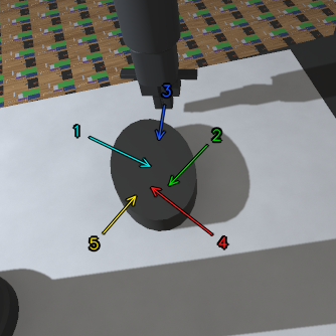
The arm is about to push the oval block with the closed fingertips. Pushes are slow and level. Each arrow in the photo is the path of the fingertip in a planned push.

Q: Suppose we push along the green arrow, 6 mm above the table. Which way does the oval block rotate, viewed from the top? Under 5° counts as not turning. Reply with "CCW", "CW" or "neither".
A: CW
